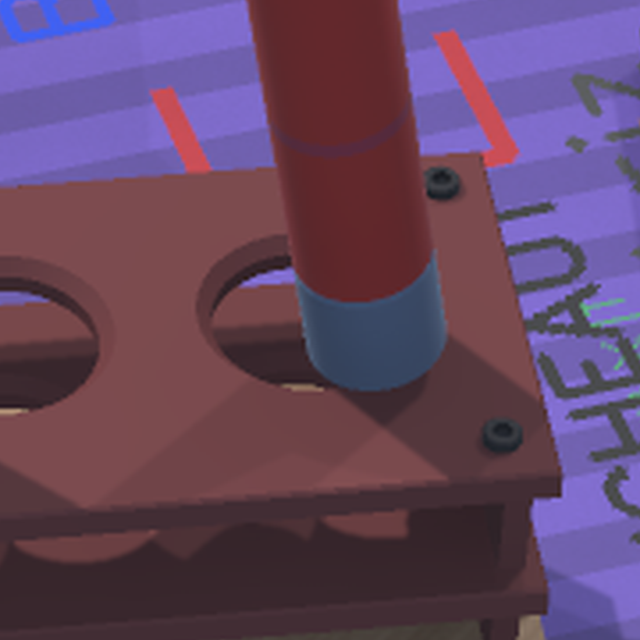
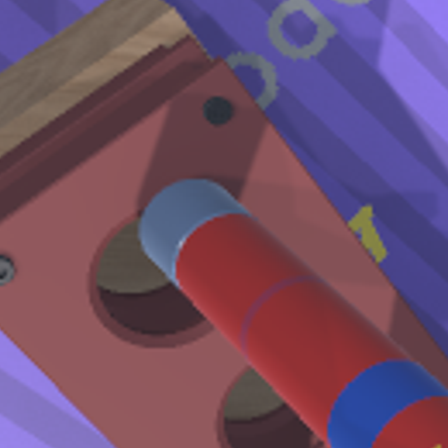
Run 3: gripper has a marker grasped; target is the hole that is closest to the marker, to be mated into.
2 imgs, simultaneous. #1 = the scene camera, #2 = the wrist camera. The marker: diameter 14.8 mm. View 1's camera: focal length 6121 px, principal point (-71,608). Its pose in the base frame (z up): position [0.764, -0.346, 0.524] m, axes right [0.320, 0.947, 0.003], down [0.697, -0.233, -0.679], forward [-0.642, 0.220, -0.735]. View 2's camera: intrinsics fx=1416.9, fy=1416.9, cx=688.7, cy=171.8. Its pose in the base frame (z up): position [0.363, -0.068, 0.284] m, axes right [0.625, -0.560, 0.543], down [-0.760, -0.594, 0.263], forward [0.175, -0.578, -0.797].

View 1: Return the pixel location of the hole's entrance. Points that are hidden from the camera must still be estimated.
(308,310)
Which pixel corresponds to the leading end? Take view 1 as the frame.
(377,343)
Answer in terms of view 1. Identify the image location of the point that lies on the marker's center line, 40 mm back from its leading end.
(335,81)
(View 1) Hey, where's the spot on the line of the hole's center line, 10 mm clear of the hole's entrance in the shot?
(312,242)
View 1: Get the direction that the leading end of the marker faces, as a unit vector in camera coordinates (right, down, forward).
[0.16, 0.62, 0.76]
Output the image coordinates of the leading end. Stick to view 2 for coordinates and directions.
(185,221)
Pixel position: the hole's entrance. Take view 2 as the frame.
(169,276)
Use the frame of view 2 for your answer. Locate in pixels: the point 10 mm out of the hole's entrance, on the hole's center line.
(186,298)
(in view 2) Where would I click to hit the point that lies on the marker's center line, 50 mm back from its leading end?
(338,370)
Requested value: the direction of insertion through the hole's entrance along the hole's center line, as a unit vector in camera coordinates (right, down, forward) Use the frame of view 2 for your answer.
[-0.54, -0.26, 0.80]
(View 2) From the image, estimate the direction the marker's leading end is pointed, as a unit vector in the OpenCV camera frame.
[-0.64, -0.36, 0.68]
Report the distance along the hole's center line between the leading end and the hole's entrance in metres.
0.0013 m
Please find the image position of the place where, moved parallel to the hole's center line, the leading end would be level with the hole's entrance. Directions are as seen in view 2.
(183,218)
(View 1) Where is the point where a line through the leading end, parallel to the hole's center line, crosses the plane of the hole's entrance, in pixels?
(376,352)
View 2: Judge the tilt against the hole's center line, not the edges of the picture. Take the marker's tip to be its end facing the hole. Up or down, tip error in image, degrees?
Up 7°
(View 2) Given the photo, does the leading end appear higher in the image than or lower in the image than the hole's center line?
Higher
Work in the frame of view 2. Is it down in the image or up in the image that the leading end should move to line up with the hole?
Down
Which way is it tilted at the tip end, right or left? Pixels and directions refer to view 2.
left
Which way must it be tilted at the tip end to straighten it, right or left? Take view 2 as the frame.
right
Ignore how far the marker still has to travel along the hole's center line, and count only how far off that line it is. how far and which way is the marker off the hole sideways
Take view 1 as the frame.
7.6 mm right
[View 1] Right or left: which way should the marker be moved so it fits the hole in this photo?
left
